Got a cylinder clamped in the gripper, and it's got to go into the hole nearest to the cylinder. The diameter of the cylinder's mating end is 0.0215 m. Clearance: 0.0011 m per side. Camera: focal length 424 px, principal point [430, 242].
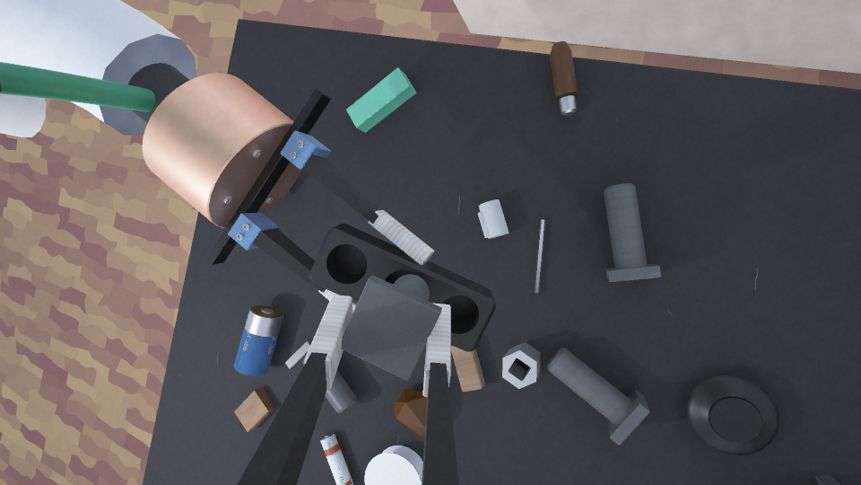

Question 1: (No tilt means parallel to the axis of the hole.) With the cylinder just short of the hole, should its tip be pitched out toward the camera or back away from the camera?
Out toward the camera

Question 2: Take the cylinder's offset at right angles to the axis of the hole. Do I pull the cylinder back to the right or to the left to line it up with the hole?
left

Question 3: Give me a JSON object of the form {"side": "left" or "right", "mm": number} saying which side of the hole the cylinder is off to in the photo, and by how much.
{"side": "right", "mm": 4.7}

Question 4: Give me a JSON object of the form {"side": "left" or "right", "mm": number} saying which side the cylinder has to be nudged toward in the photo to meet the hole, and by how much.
{"side": "left", "mm": 4.7}

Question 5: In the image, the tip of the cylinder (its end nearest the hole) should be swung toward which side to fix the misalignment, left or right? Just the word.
left

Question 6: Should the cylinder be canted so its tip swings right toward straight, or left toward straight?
Left
